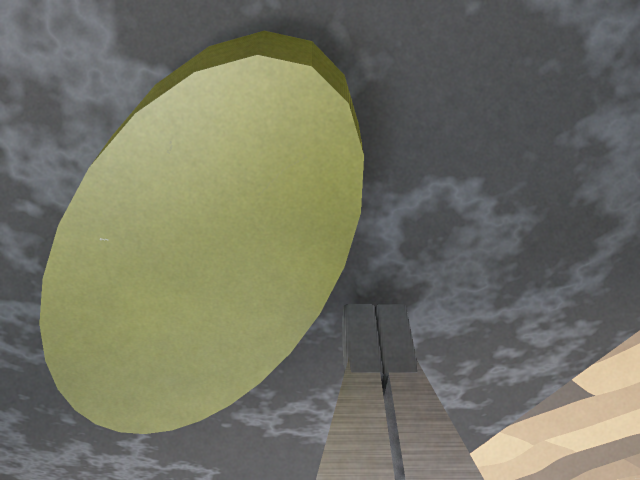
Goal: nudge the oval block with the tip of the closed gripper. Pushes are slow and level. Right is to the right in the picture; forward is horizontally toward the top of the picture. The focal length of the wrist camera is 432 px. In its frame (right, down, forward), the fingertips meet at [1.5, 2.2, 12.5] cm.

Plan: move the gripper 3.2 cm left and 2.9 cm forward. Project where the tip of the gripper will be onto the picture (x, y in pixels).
[253, 243]

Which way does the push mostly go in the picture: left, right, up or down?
left

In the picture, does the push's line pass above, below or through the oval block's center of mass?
Above it

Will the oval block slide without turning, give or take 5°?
No.
